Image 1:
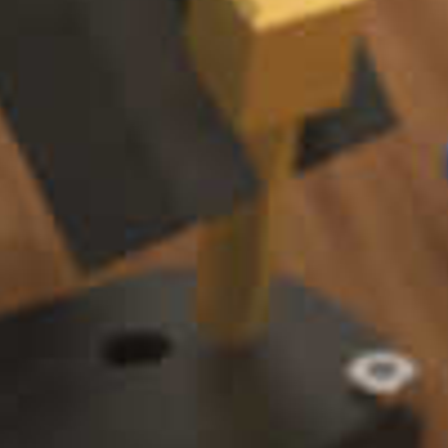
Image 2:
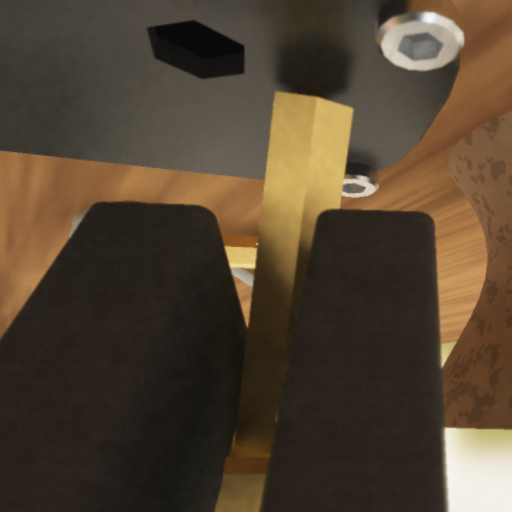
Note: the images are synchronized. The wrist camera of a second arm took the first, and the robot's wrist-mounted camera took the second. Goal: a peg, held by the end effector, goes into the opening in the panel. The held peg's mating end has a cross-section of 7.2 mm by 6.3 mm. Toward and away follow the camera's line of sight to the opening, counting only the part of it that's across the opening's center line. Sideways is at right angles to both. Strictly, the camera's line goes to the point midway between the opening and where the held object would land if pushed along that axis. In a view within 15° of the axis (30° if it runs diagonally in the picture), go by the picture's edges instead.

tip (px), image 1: [228, 316]
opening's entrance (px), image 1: [135, 348]
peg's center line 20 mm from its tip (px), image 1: [250, 170]
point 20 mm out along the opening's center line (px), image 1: [119, 152]
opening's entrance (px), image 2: [198, 52]
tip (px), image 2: [313, 102]
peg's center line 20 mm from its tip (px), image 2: [284, 330]
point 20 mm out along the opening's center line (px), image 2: [176, 310]
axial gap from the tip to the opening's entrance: 2 mm
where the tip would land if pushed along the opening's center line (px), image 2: [313, 86]
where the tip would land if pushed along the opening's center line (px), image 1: [229, 331]

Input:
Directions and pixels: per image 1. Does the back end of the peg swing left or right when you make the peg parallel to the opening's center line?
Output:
left

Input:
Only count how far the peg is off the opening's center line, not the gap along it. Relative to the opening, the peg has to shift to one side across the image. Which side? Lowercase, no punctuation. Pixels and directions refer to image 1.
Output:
left

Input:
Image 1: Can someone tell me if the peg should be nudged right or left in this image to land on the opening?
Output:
It should be nudged left.

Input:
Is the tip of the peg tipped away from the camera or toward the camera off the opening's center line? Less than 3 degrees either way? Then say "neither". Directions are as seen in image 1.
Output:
away

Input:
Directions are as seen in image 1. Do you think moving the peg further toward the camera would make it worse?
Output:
No

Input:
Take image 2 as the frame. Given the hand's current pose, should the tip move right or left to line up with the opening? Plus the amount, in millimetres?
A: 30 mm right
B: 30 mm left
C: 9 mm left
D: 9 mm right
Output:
C
